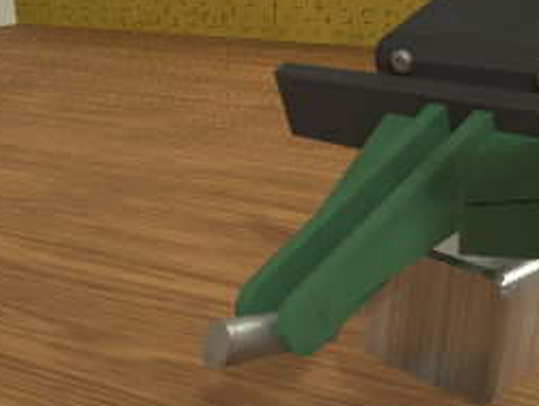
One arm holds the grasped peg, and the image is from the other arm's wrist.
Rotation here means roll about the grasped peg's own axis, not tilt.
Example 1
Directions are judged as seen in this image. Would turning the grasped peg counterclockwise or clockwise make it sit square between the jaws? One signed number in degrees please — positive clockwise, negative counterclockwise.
-19.0

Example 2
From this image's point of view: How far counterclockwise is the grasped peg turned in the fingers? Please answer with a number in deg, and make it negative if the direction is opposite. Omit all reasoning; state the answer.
-19.0

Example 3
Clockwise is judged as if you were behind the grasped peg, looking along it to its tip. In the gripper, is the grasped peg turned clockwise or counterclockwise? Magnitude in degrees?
counterclockwise, 19.0°
